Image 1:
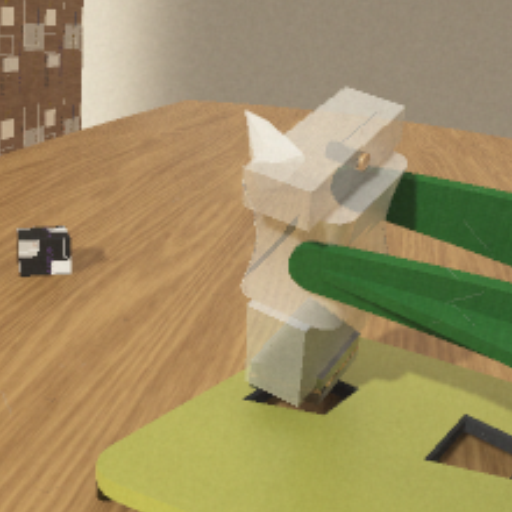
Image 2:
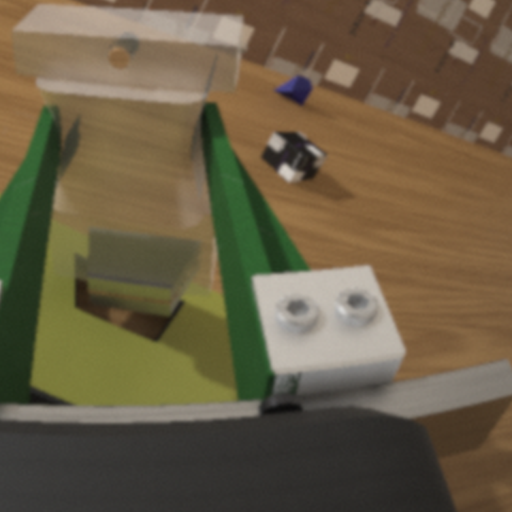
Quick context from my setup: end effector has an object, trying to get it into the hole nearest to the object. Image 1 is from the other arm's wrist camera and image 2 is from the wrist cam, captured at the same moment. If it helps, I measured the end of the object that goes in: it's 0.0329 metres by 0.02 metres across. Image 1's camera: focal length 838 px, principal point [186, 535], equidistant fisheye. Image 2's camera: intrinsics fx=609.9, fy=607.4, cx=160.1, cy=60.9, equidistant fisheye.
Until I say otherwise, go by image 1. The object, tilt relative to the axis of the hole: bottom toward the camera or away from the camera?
Away

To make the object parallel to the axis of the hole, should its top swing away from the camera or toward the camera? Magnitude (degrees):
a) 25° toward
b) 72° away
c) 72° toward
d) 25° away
d

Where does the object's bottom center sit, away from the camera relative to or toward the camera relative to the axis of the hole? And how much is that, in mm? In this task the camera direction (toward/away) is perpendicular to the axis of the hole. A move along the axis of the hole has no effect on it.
Away, 2.2 mm

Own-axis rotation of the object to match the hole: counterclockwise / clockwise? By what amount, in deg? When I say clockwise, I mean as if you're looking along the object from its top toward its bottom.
Counterclockwise, 1°

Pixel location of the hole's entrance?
[307, 390]

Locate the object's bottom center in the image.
[308, 369]

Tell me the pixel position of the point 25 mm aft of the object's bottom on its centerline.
[314, 306]

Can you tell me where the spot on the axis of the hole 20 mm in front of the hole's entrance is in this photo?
[314, 326]

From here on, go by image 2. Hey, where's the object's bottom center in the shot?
[138, 286]

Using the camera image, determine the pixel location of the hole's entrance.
[123, 300]

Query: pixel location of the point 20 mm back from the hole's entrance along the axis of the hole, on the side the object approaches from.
[151, 250]

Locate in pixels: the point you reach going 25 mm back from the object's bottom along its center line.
[135, 220]

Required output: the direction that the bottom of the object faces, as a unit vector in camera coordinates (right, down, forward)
[0.00, 0.90, 0.43]

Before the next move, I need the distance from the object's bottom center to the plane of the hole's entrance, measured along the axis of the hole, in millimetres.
5.8 mm

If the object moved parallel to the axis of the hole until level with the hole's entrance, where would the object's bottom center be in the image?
[130, 300]

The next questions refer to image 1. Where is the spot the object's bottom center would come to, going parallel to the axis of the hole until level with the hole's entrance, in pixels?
[306, 387]

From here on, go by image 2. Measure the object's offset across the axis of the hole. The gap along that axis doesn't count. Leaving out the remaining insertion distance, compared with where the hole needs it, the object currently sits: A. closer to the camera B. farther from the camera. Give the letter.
B

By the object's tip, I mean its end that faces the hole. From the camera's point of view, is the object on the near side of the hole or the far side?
The far side.
